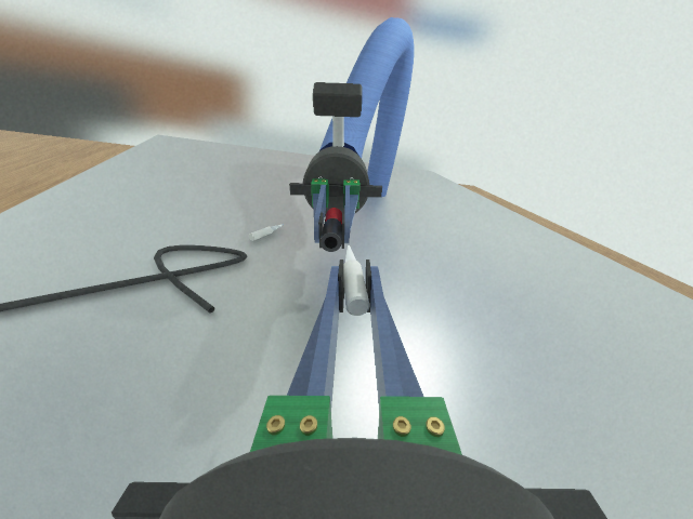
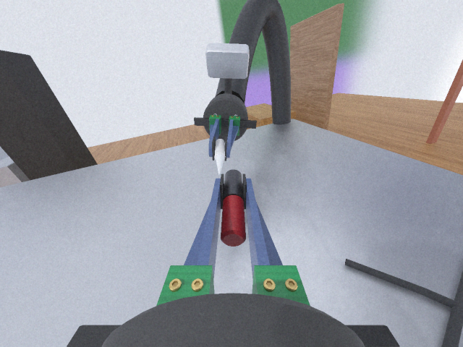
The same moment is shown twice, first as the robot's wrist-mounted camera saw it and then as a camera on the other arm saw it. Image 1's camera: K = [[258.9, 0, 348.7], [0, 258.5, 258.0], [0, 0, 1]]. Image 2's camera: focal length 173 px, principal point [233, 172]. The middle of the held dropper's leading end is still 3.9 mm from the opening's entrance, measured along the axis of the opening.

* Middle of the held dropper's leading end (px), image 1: [348, 246]
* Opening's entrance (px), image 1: [330, 242]
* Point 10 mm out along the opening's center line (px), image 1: [330, 248]
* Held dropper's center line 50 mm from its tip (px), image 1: [354, 282]
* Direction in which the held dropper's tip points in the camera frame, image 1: [-0.07, -0.45, 0.89]
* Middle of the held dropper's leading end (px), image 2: [219, 174]
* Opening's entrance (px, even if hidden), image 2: [233, 176]
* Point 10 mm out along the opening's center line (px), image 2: [233, 170]
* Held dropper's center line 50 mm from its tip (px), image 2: [220, 150]
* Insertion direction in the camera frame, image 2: [0.00, 0.57, -0.82]
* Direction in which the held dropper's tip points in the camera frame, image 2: [0.05, 0.57, -0.82]
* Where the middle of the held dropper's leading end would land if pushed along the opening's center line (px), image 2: [219, 177]
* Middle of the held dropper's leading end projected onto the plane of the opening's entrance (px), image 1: [348, 244]
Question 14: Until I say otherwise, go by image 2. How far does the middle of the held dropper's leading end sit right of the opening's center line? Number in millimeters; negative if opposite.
-13.1
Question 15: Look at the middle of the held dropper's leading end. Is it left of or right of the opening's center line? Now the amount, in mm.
Left, 13.1 mm
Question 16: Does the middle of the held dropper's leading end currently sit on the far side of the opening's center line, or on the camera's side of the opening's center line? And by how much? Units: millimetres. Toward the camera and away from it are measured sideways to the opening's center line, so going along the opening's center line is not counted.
Far side, 1.8 mm
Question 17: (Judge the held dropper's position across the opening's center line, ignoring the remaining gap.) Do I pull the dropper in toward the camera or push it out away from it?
Pull it in toward the camera, 1.8 mm.
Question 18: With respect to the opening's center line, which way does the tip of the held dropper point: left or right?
Right
